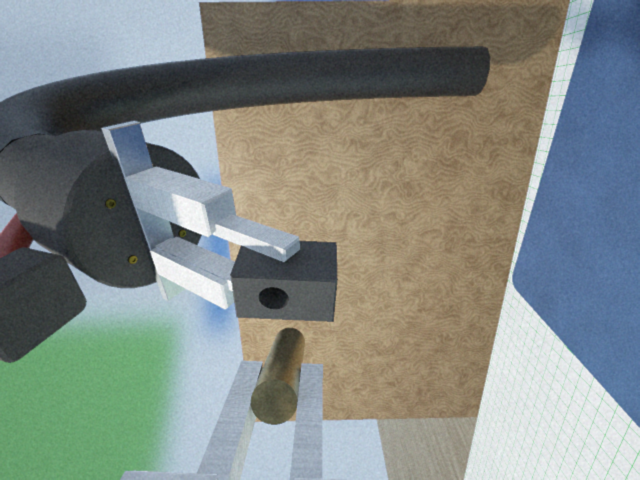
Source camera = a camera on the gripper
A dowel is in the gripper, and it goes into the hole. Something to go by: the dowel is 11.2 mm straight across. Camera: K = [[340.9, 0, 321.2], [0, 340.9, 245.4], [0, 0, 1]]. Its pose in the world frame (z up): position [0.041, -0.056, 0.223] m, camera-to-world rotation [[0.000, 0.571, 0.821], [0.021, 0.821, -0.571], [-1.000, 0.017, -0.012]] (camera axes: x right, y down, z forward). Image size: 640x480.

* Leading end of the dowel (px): (289, 342)
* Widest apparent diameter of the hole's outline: 31 px
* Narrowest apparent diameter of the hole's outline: 22 px
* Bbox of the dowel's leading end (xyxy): [274, 327, 305, 357]
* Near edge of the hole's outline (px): (275, 287)
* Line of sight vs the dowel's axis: 20 deg
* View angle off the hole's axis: 45 deg
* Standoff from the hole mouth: 15.9 mm
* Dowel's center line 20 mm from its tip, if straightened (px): (283, 394)
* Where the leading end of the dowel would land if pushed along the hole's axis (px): (293, 310)
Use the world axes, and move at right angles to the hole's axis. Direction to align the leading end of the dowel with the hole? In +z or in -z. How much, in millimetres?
7.4 mm +z
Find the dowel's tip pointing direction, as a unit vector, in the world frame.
[0.79, -0.61, -0.01]
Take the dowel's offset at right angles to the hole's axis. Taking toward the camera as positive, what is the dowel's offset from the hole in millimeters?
-5.1 mm
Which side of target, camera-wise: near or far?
Far.
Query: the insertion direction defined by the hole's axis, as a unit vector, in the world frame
[0.34, -0.94, -0.04]
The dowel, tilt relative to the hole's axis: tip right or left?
Right
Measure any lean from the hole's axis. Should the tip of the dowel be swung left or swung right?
It should be swung left.
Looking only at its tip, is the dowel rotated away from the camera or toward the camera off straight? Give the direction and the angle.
Away from the camera, 32°
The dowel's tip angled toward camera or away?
away
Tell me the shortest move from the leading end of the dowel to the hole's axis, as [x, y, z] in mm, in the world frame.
[-6.1, -2.5, 7.4]
